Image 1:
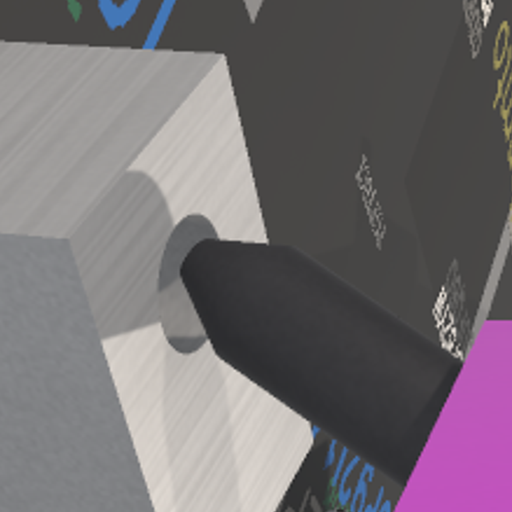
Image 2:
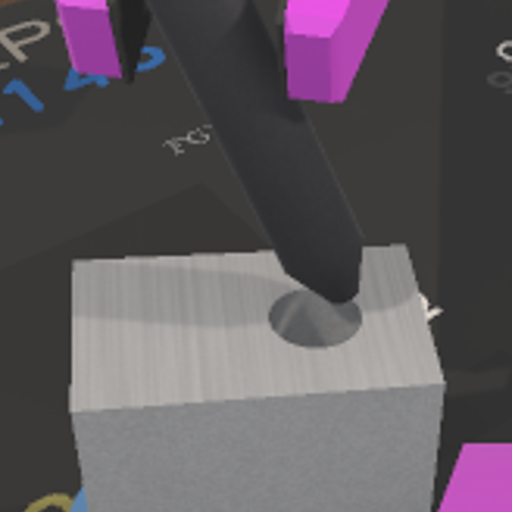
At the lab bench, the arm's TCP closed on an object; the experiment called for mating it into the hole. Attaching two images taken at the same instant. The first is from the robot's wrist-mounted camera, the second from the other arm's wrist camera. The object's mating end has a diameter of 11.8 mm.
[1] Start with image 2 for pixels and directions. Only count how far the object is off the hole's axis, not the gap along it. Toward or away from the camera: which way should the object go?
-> Toward the camera

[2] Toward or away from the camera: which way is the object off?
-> Away from the camera

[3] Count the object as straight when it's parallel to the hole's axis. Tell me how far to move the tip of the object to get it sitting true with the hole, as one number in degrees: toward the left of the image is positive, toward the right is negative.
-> 25°

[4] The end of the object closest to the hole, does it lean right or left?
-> It leans right.

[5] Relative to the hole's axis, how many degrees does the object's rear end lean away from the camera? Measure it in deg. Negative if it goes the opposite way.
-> +13

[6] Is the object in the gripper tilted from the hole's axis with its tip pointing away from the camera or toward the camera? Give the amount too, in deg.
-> Toward, 13°
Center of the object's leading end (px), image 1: (195, 258)
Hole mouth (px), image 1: (192, 284)
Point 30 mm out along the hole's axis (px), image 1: (509, 313)
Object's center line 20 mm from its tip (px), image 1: (376, 385)
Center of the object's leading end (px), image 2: (344, 296)
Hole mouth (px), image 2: (315, 317)
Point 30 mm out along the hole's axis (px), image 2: (318, 129)
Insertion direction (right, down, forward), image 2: [-0.13, 0.72, 0.69]
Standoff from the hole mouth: 2.1 mm
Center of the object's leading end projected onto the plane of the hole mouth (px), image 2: (344, 307)
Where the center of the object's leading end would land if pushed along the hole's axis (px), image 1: (174, 256)
